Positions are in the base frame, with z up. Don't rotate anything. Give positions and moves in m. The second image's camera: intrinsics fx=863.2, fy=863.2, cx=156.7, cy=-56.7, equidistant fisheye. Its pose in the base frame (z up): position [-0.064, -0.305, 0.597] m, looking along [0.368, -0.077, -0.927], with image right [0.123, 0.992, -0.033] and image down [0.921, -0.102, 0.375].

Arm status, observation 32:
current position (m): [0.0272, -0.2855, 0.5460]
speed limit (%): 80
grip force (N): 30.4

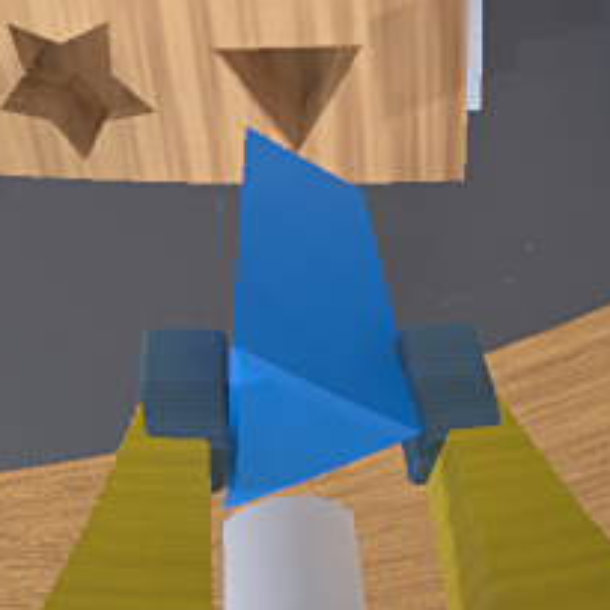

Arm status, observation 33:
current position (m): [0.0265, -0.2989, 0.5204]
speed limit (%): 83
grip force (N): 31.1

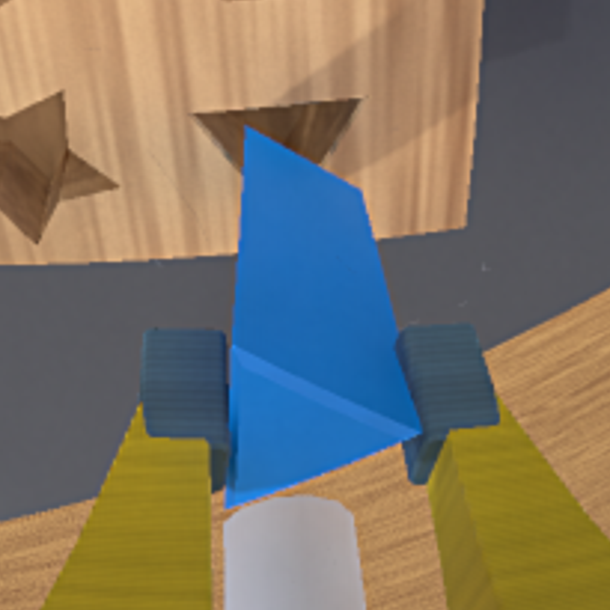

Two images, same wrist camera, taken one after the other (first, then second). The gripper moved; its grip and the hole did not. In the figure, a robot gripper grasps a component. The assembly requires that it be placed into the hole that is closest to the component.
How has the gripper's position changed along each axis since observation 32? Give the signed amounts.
[-0.0007, -0.0134, -0.0256]

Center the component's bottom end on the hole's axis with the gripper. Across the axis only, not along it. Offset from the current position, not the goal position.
[-0.0059, 0.0003, 0.0000]
